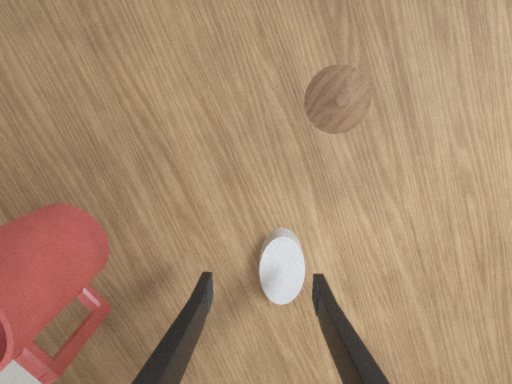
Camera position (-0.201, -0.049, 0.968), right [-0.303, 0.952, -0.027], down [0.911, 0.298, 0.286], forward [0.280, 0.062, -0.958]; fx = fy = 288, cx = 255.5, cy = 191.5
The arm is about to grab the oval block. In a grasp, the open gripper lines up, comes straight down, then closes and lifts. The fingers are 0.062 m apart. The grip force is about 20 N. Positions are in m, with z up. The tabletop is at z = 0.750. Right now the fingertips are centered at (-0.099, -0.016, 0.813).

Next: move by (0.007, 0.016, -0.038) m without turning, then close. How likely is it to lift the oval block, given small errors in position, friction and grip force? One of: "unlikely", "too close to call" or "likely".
unlikely

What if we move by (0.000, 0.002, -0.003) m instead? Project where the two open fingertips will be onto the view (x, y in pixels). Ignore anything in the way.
(216, 281) and (314, 283)

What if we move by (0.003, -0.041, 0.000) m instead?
(148, 270) and (248, 272)
